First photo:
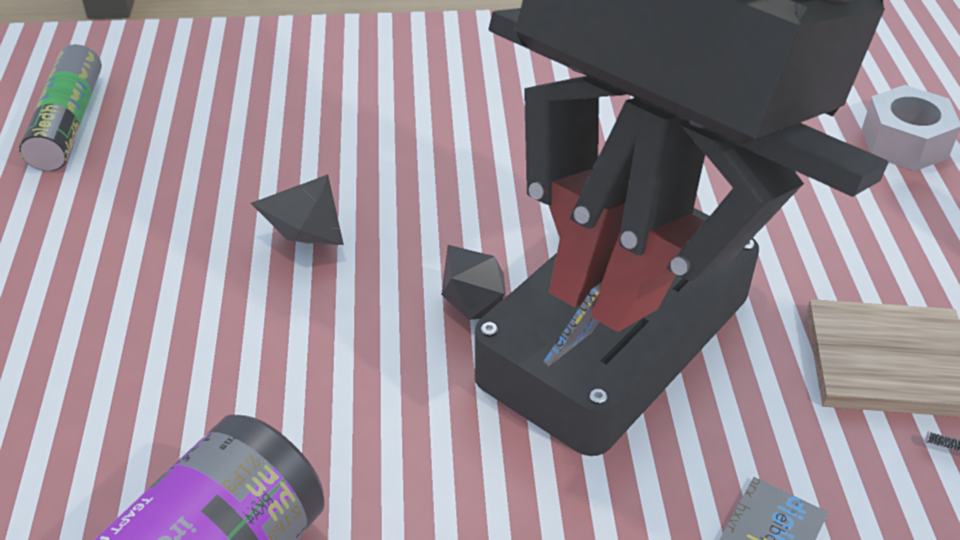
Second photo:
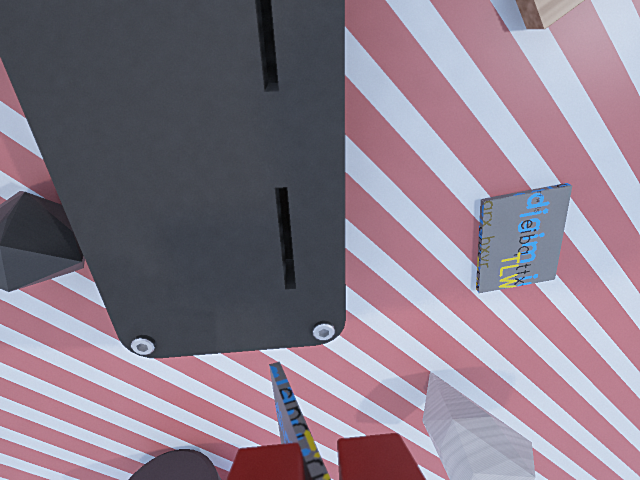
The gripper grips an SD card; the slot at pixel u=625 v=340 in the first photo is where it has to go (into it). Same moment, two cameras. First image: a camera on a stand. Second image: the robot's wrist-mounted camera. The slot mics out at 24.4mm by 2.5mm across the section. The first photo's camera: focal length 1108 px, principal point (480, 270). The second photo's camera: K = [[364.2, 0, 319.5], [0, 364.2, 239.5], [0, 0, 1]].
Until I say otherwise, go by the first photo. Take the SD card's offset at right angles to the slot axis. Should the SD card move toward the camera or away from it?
away
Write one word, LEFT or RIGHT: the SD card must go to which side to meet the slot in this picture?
RIGHT
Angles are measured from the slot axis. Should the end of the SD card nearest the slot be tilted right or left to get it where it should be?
right
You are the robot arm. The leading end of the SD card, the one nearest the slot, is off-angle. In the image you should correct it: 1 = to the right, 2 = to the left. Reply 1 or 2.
1
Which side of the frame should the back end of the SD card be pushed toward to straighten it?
Left
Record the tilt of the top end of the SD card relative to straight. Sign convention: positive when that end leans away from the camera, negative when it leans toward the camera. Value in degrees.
5°
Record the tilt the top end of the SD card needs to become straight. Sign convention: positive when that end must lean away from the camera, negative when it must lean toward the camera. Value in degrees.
-5°
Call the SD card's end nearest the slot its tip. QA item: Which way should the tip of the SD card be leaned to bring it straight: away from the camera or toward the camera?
The tip should be leaned 5° away from the camera.
